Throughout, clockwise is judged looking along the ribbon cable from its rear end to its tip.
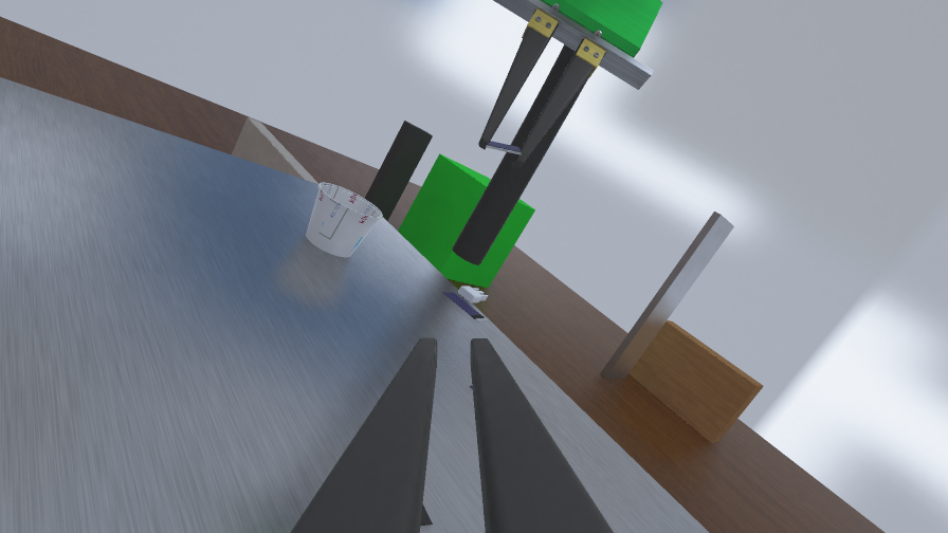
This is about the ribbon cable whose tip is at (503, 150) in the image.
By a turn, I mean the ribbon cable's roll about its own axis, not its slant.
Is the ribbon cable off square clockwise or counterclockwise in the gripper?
clockwise
